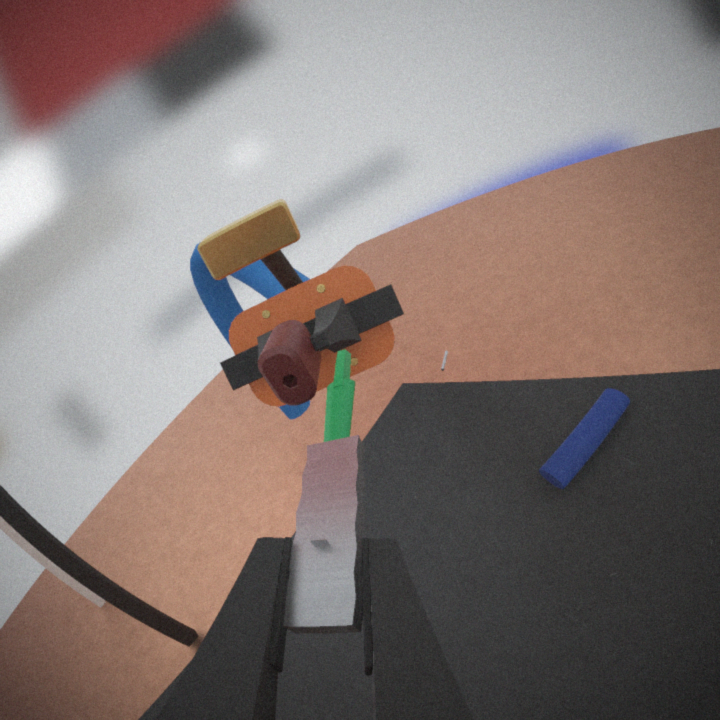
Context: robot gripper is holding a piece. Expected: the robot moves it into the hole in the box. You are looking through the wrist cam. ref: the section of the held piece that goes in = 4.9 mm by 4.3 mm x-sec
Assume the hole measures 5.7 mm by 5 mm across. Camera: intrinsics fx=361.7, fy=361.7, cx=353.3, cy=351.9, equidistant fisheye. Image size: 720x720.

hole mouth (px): [290, 381]
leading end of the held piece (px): [343, 355]
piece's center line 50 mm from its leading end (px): [333, 483]
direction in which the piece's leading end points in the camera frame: [0.02, -0.51, 0.86]
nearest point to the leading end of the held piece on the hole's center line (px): [288, 389]
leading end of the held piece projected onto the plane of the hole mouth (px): [344, 348]

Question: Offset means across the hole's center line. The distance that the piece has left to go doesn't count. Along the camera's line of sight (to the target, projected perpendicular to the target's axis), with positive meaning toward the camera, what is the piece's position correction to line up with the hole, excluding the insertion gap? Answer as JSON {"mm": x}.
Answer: {"mm": -16.3}

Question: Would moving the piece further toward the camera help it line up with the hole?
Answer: No

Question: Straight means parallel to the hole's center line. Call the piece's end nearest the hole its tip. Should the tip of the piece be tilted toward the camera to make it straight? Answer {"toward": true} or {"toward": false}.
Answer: {"toward": false}

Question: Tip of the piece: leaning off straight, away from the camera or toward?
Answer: Toward

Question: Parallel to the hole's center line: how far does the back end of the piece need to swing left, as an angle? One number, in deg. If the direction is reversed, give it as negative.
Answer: -0.6
